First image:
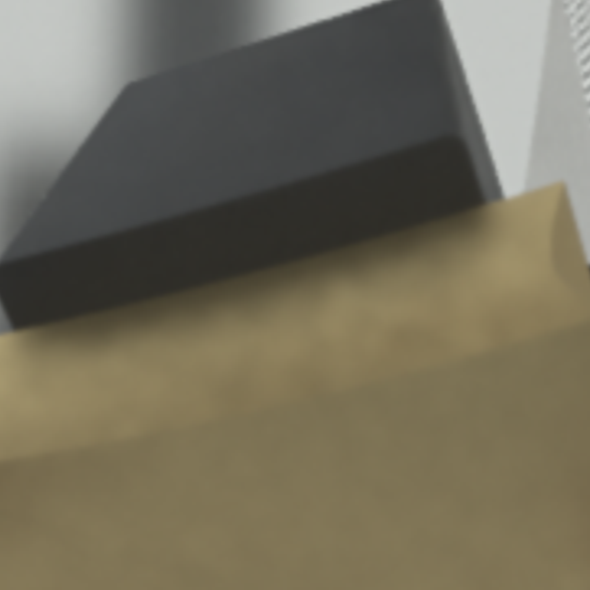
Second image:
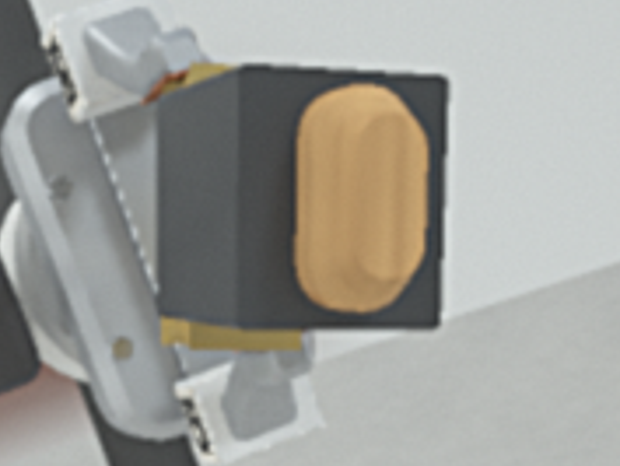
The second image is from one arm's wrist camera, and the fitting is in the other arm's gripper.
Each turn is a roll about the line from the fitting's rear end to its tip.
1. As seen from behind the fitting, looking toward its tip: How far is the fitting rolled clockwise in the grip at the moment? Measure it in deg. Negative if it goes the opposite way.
-20.2

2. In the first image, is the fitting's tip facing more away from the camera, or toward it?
Away

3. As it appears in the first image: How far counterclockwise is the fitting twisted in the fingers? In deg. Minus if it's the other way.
20.2

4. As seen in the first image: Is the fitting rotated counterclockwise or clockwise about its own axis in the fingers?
Counterclockwise

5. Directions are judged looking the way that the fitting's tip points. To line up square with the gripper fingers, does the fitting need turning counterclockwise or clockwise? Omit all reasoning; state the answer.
Clockwise
